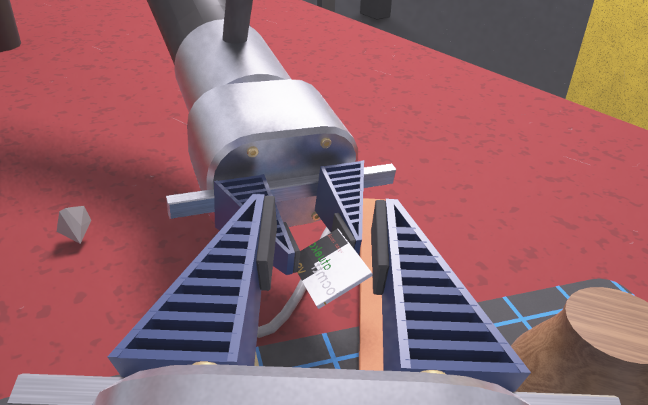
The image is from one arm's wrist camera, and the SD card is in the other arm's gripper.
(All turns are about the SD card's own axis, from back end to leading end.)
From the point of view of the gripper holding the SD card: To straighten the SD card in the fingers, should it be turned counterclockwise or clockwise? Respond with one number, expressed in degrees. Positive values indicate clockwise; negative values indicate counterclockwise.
-25
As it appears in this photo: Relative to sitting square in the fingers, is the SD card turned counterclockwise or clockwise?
Counterclockwise
